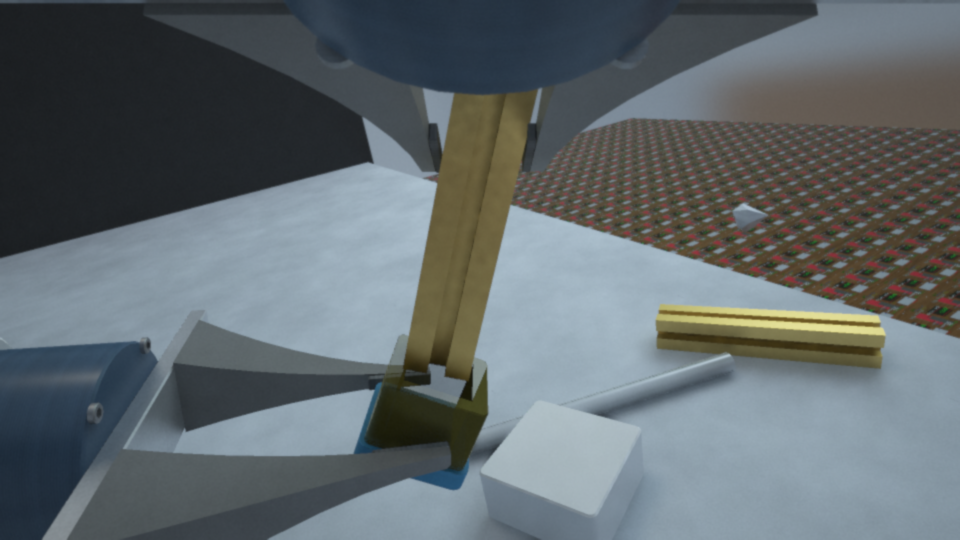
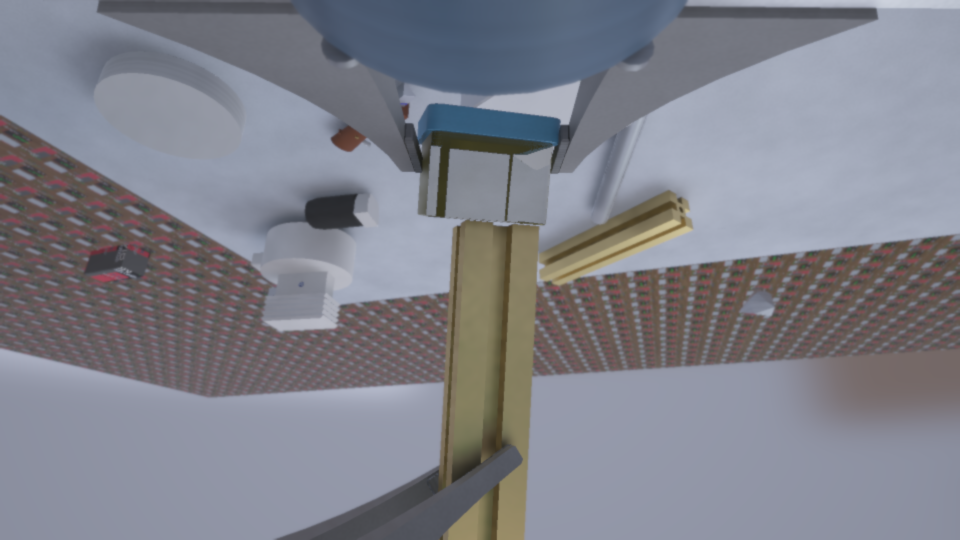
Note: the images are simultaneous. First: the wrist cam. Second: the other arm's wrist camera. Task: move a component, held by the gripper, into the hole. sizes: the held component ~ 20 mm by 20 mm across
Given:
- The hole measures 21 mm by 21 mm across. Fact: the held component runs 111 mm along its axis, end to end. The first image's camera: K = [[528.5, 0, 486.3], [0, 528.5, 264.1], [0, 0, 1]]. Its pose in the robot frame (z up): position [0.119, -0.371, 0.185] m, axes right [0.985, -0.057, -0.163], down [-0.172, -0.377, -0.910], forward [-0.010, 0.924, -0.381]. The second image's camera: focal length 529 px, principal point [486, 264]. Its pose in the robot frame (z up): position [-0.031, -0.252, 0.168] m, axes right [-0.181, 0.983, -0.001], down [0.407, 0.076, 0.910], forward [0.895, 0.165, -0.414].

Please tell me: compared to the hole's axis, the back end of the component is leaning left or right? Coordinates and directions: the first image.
Left
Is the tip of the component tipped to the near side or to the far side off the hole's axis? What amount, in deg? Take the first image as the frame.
Far side, 1°
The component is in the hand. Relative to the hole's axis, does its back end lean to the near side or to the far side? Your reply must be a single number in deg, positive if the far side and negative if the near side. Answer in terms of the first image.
-1
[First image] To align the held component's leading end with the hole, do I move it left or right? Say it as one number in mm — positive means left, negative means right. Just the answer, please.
-2.3
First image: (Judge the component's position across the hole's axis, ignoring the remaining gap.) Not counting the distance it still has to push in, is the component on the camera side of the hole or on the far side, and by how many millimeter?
On the far side, 4.3 mm.
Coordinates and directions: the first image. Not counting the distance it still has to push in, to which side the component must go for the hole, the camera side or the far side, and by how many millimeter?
To the camera side, 4.3 mm.
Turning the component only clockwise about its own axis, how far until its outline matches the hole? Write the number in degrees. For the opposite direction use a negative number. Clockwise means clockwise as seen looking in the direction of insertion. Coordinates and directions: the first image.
-1
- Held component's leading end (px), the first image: [438, 357]
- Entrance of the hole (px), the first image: [441, 371]
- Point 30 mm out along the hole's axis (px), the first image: [474, 287]
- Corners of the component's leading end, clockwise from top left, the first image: [411, 336], [470, 348], [468, 381], [402, 369]
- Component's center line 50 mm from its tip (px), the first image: [470, 207]
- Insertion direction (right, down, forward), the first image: [-0.35, 0.88, 0.32]
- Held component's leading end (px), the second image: [493, 227]
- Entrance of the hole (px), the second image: [477, 219]
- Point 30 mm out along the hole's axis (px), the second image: [469, 324]
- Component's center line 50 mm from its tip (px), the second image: [484, 407]
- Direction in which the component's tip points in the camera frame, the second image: [0.05, -1.00, 0.05]
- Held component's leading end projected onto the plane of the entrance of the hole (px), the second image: [494, 221]
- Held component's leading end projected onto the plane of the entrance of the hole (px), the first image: [436, 362]
